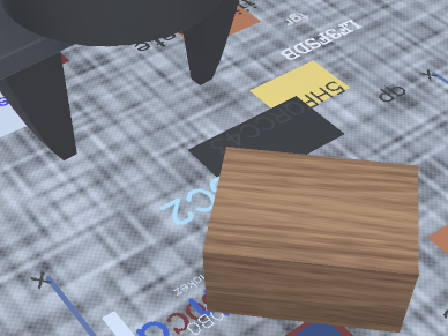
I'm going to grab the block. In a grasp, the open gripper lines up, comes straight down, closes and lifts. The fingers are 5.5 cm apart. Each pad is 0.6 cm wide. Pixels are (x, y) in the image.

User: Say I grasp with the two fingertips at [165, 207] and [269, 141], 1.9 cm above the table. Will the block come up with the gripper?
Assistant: No.
